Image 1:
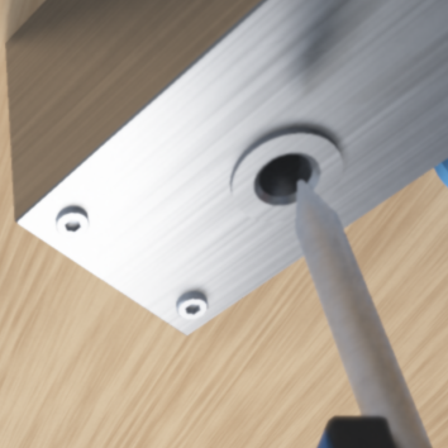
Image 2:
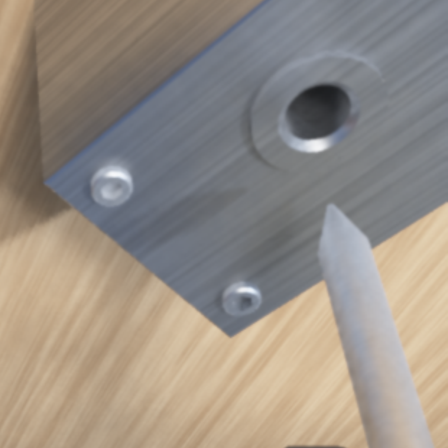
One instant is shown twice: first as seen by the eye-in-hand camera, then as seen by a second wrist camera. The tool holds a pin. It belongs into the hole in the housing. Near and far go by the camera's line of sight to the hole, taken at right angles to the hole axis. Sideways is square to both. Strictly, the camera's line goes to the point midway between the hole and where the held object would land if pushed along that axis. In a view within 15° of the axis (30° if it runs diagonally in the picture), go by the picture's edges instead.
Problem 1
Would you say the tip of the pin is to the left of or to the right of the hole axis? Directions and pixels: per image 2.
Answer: left

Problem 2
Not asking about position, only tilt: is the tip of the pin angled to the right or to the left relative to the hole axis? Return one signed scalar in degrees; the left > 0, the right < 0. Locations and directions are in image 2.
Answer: -1

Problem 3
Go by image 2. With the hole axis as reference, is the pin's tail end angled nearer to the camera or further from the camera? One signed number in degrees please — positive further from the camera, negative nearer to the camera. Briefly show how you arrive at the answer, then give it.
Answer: Tip at [330, 206]
30 mm back along its center line: [389, 409]
If it were straight, that would be at [400, 415]
The difference has a component of 8.8 px nearer to the camera
At about 7.15 px/mm, that's 8.8 / 7.15 = 1.2 mm
Its tail end leans asin(1.2 / 30) = 2° that way, so its tip points further from the camera
Answer: -2

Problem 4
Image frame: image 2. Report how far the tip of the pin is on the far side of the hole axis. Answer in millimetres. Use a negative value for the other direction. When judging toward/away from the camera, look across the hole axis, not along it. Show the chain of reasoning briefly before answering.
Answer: Image 2: tip at [330, 206], hole at [319, 117]
Image 1: tip at [300, 182], hole at [286, 179]
Let g be the gap along the axis, d the offset away from image 2's camera, and s the offset to the right in image 2
s ≈ -1.7 mm
In image 2 it looks 9.2 mm out along the axis: 0.59 g + 0.81 d + 0.01 s = 9.2
In image 1 it looks 0.9 mm out along the axis: 0.67 g - 0.74 d + 0.05 s = 0.9
Solving: g = 7.8 mm, d = 5.7 mm
Answer: 5.7
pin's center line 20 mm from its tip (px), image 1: [348, 306]
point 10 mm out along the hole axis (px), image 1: [304, 231]
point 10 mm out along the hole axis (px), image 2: [338, 173]
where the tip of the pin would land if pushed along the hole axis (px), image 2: [316, 163]
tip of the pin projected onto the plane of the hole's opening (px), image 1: [286, 142]
